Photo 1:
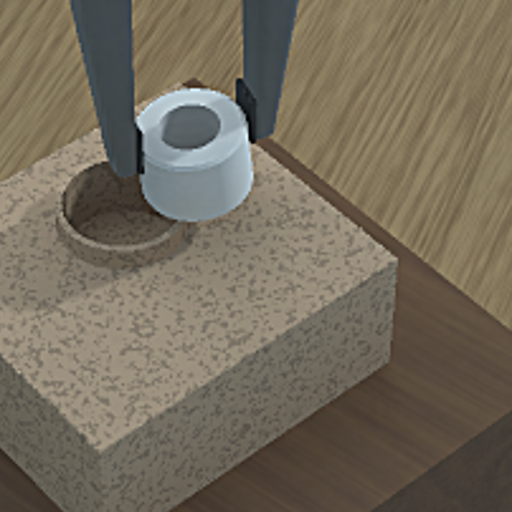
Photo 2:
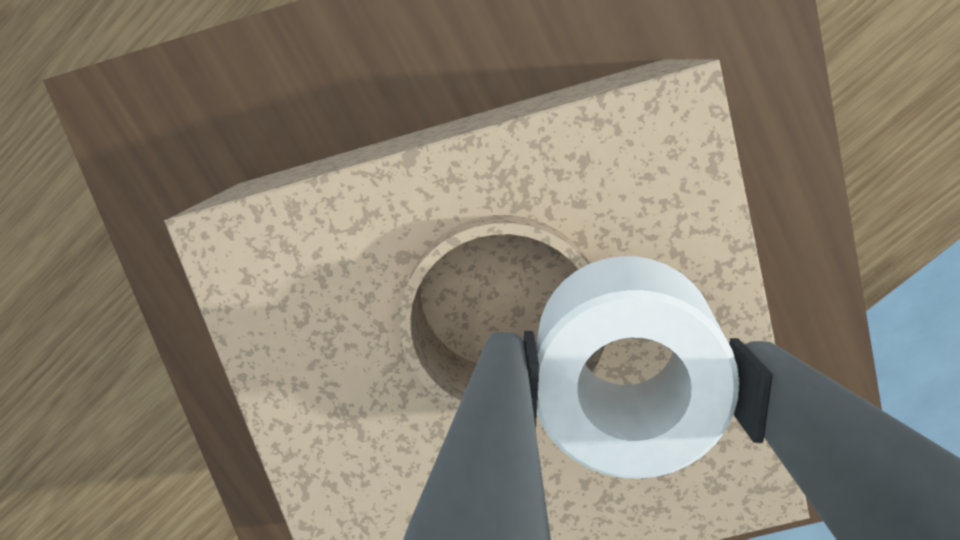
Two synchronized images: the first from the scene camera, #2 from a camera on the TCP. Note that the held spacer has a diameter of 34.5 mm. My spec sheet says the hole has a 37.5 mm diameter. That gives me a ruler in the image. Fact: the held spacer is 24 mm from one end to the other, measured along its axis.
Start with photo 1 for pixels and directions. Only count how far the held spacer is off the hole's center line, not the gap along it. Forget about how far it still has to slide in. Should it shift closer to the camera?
Yes
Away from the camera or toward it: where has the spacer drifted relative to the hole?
Away from it
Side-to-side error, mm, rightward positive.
23 mm
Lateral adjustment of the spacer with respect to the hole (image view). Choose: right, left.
Left
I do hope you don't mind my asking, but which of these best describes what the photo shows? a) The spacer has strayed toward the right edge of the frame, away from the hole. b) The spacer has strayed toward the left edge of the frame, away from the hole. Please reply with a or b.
a
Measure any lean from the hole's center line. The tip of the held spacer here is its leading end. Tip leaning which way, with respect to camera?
Away from the camera.
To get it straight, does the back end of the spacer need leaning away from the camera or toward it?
Away from the camera
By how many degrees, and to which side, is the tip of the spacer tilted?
6° to the right
